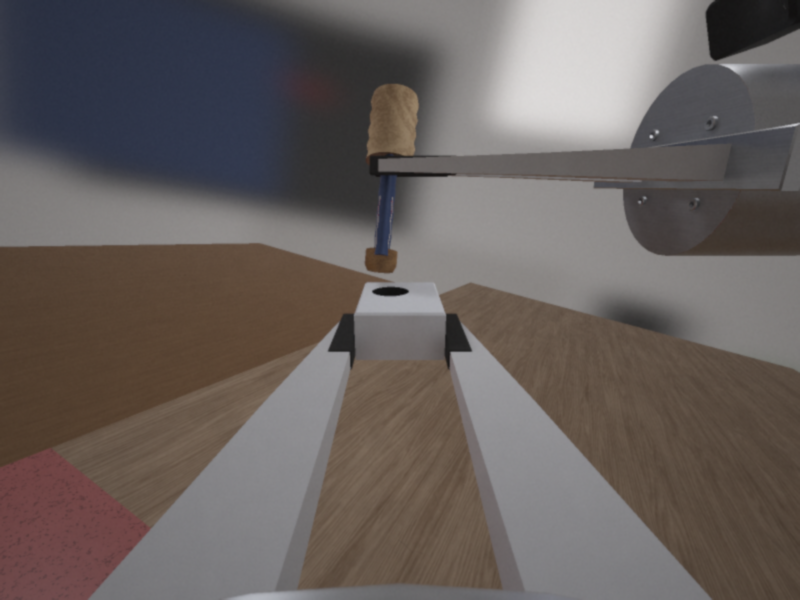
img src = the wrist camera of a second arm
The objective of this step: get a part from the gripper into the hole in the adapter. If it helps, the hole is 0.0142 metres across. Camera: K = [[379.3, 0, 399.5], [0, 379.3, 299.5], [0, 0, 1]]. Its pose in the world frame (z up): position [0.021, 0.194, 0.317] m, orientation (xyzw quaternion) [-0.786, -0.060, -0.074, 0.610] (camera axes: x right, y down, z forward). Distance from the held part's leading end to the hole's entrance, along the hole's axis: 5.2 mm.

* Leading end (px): (380, 271)
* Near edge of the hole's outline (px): (390, 296)
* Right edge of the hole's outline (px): (408, 291)
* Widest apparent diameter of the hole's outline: 36 px
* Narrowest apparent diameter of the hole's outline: 10 px
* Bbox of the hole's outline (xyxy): [372, 286, 408, 296]
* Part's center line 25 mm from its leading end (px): (385, 213)
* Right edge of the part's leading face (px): (393, 272)
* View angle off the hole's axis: 75°
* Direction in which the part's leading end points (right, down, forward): [-0.09, 0.99, -0.06]
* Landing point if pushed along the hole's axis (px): (380, 283)
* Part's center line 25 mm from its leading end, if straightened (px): (379, 210)
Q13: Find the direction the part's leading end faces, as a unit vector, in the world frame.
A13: [0.10, -0.31, -0.95]
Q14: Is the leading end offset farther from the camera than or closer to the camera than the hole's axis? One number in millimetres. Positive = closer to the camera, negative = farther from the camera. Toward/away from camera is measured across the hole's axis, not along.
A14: -13.0
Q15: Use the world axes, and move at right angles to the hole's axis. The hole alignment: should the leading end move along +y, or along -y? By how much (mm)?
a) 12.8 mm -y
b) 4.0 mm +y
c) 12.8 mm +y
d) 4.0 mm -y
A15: a
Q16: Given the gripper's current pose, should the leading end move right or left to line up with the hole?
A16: Right
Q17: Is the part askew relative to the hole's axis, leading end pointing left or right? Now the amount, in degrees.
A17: 6° left
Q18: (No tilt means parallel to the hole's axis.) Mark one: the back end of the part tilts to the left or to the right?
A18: right
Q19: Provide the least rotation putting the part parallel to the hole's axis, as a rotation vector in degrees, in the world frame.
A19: [20, -5, 4]
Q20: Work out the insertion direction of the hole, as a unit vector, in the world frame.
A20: [0.19, 0.04, -0.98]
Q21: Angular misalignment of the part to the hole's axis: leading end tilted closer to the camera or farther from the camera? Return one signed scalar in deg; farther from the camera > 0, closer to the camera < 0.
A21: -20
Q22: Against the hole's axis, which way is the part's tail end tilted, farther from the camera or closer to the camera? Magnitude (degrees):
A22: 20° farther
